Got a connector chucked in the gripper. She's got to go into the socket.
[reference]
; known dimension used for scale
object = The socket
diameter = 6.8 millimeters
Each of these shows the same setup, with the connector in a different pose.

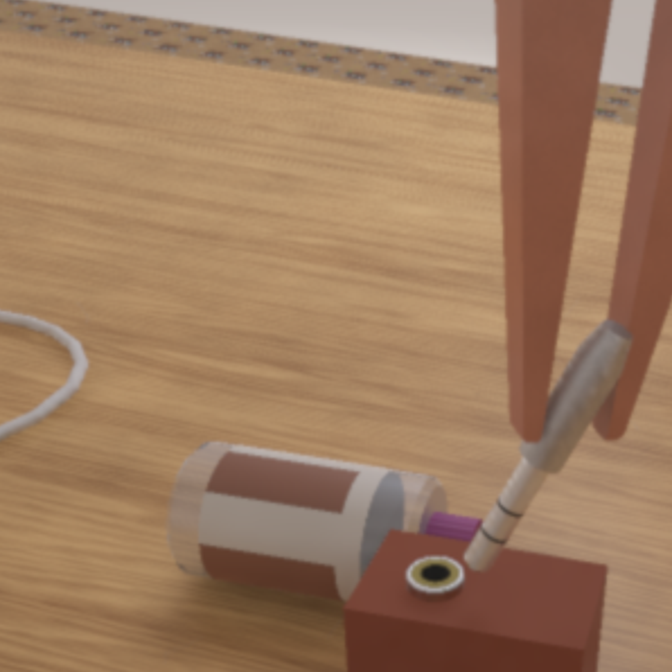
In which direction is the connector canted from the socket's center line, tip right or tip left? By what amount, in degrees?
left, 25°
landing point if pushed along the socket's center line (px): (475, 586)

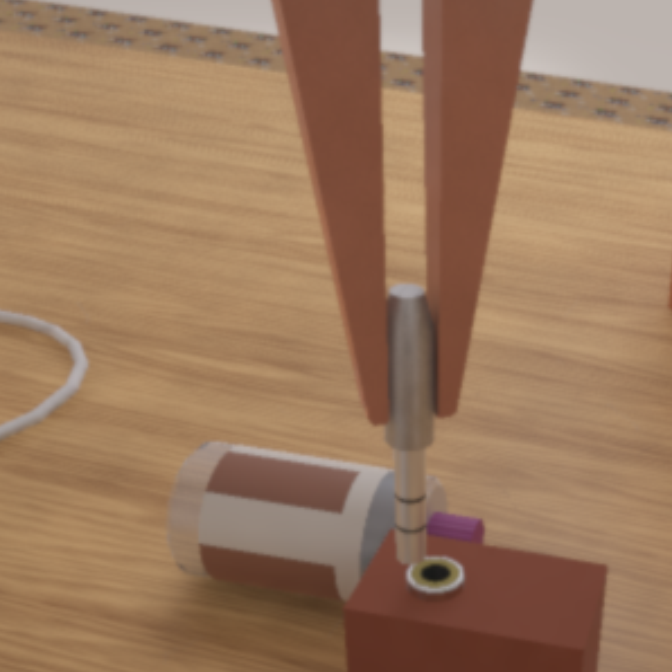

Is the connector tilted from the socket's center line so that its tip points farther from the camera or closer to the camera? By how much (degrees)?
0°

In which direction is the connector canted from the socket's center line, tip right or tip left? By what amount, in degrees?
0°
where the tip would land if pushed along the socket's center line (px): (412, 577)

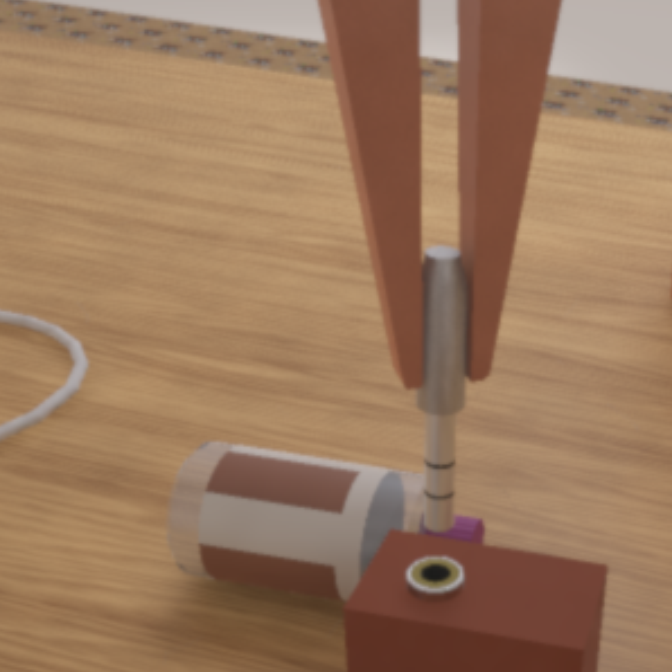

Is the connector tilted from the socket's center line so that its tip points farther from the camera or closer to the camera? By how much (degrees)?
0°

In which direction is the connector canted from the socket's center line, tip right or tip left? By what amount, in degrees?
left, 1°
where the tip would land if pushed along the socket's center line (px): (439, 568)

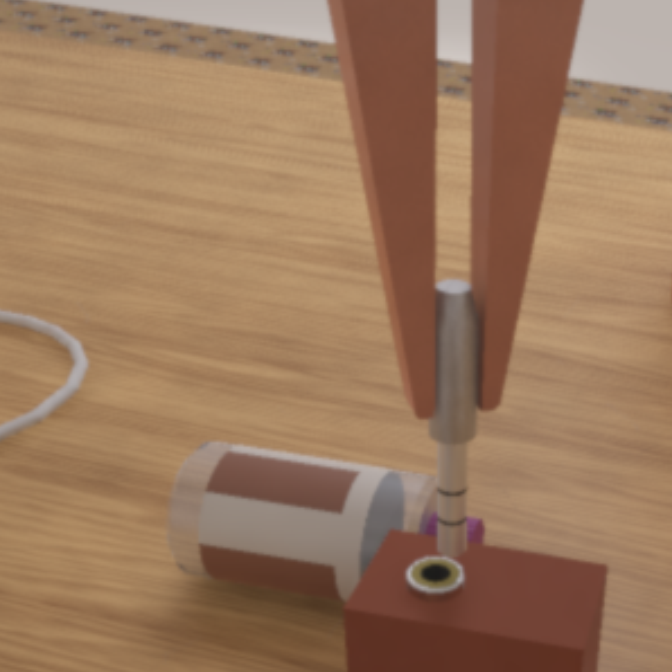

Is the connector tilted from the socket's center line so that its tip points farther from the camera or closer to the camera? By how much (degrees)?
0°

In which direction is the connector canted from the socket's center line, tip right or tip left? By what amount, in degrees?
0°
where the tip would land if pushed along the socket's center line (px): (451, 569)

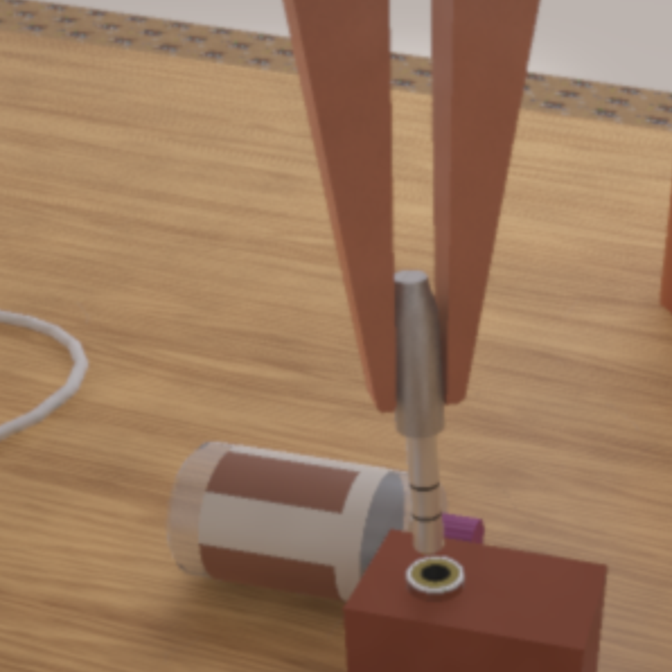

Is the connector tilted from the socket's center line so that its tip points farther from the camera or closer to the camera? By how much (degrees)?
closer, 1°

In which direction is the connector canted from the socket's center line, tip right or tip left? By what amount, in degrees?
right, 3°
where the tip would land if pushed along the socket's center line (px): (429, 574)

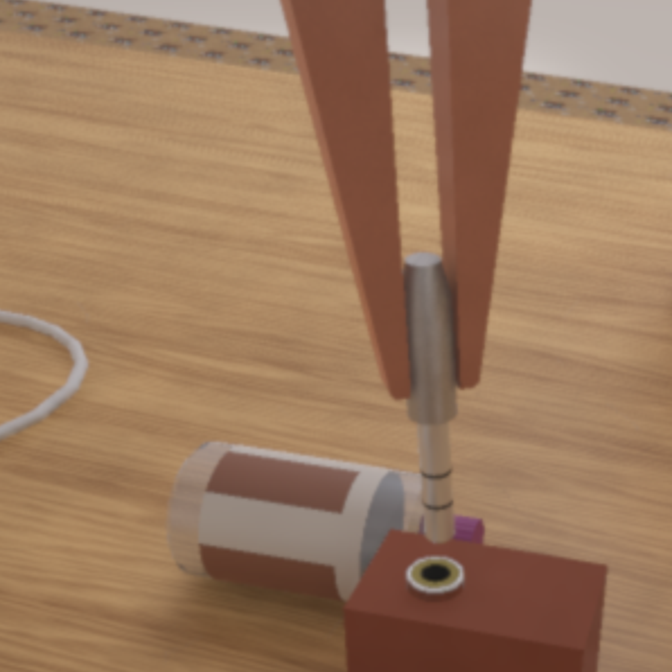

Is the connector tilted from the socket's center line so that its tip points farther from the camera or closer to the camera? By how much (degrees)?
0°

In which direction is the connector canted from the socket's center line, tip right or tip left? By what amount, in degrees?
right, 3°
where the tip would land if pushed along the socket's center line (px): (440, 581)

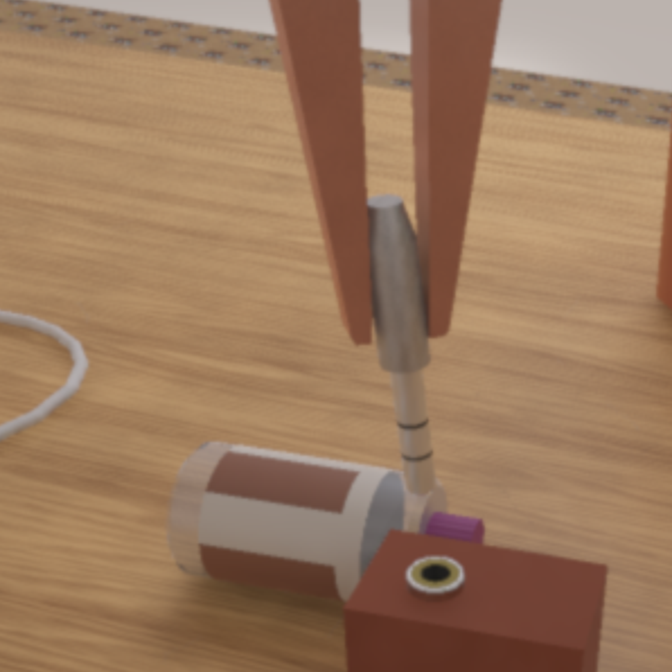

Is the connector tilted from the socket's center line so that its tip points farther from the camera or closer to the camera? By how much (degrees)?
farther, 1°

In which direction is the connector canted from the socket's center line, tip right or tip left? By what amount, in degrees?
right, 5°
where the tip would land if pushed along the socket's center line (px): (422, 574)

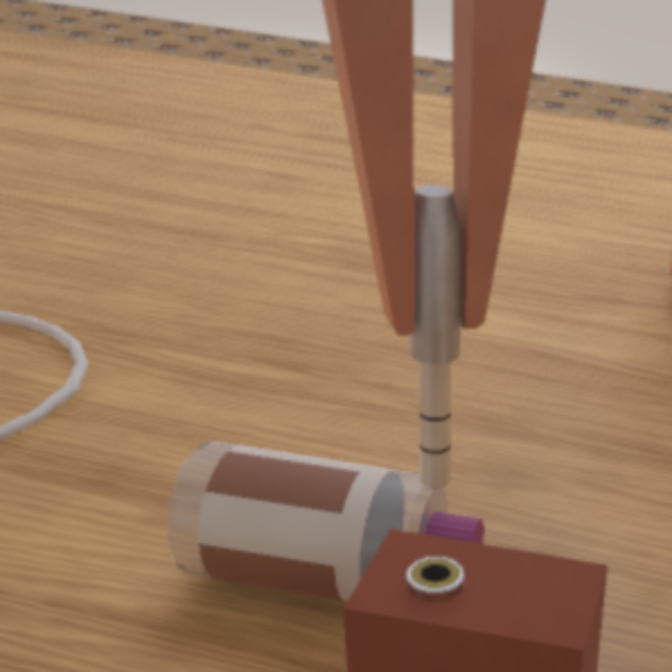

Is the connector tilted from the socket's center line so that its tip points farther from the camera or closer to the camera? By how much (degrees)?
0°

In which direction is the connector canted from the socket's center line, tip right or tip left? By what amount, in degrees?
0°
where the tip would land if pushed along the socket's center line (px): (435, 573)
